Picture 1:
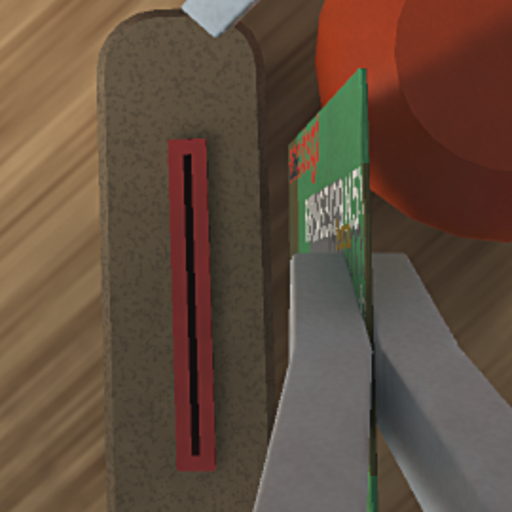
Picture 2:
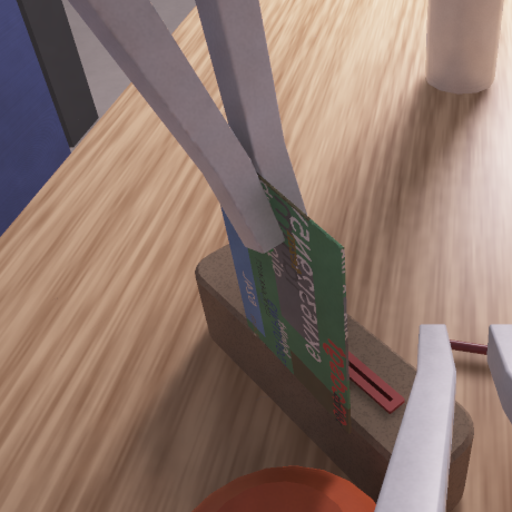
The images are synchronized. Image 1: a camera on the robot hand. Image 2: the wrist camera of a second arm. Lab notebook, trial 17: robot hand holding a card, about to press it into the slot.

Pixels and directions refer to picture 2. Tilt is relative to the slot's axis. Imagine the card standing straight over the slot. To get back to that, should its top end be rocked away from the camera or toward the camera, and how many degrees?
Away from the camera, 7 degrees.
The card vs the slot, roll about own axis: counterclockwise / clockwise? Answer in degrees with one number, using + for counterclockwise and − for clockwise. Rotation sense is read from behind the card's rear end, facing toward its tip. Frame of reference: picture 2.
-1
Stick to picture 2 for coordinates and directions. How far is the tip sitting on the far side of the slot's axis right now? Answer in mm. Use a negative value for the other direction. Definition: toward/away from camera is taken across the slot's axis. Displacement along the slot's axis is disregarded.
-11.8
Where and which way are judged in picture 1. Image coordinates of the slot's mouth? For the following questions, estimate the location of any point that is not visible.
(191, 303)
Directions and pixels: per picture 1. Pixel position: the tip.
(292, 296)
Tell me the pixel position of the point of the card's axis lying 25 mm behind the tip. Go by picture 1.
(308, 297)
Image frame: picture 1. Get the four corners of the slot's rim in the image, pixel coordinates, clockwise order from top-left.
(183, 158), (191, 158), (200, 451), (191, 451)
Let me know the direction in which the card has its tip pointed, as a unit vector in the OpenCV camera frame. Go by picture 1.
[0.00, 0.16, 0.99]
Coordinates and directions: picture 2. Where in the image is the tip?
(296, 376)
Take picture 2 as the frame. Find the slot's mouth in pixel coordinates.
(336, 352)
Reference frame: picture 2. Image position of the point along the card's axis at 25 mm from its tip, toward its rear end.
(290, 332)
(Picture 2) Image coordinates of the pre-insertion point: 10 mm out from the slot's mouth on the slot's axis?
(335, 333)
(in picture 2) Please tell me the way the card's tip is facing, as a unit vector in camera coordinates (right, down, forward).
[-0.01, 0.68, 0.73]
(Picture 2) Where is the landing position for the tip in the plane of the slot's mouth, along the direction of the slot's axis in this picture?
(297, 384)
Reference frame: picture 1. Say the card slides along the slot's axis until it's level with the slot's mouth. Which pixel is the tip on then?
(292, 294)
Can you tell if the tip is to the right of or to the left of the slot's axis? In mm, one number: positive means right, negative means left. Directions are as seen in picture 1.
18.3
